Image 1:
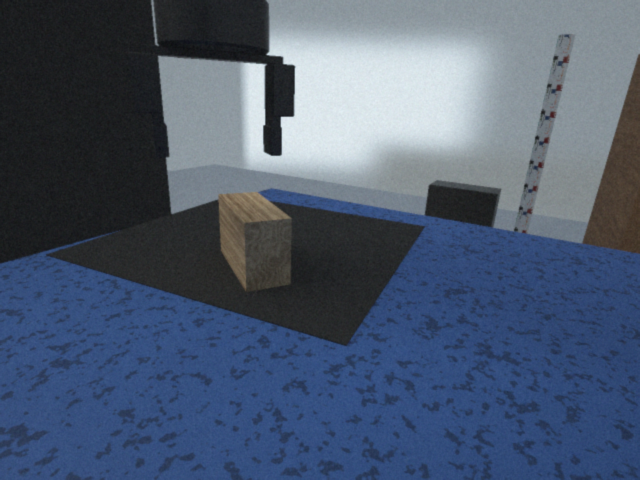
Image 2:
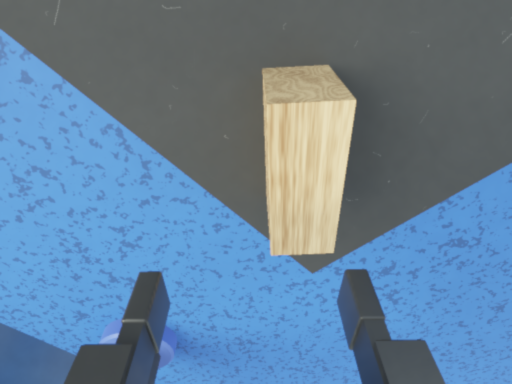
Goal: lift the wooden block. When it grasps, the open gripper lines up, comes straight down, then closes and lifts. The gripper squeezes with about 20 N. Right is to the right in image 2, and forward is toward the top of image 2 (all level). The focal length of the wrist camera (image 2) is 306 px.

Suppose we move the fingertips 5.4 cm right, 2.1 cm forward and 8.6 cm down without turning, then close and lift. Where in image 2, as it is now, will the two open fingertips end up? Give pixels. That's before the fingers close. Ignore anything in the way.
(272, 156) and (395, 155)

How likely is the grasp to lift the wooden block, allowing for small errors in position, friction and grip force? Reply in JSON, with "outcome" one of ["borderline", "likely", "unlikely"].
{"outcome": "unlikely"}

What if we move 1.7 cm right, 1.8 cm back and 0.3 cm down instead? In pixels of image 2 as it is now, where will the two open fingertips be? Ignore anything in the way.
(207, 306) and (365, 304)

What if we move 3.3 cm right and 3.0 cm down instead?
(239, 241) and (386, 239)
